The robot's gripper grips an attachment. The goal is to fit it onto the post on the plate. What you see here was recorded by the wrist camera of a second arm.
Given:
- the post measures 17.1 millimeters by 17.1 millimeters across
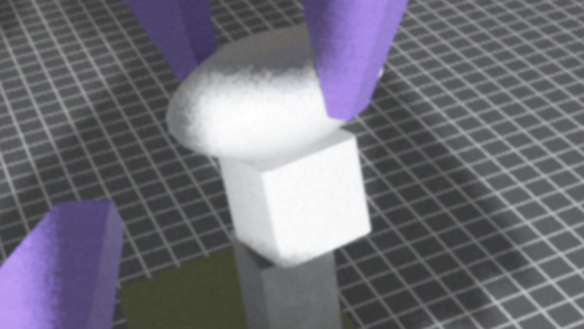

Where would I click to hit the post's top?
(280, 237)
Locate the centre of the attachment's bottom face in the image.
(303, 234)
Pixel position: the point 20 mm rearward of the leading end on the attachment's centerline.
(286, 150)
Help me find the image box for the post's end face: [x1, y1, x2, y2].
[230, 206, 332, 271]
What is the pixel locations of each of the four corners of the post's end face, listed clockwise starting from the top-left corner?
(230, 230), (299, 206), (332, 244), (261, 271)
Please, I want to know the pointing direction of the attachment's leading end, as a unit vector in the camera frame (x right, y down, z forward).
[0.14, 0.88, 0.46]
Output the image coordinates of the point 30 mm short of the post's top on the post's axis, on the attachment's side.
(264, 121)
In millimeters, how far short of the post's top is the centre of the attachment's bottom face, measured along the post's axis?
3.3 mm
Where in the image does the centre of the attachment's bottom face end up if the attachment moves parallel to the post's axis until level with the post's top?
(304, 245)
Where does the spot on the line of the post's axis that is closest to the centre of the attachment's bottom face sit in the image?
(279, 225)
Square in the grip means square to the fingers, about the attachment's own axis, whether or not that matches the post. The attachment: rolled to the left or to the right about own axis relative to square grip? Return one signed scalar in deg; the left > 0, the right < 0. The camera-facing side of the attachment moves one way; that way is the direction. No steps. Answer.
21
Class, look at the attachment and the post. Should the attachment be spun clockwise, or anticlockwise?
clockwise
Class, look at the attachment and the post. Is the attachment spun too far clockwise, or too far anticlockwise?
anticlockwise
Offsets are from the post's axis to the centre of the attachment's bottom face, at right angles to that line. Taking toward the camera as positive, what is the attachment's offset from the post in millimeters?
4.3 mm
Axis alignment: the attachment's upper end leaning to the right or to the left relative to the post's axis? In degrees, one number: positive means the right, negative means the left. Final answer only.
-3
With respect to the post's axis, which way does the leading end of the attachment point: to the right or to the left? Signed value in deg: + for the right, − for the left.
3
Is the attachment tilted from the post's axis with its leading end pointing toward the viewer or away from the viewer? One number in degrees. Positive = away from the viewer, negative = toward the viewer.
-9
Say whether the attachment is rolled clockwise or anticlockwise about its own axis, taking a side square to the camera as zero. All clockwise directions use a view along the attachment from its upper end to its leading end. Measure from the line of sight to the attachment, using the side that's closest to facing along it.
anticlockwise
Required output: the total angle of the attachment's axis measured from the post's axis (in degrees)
10 deg
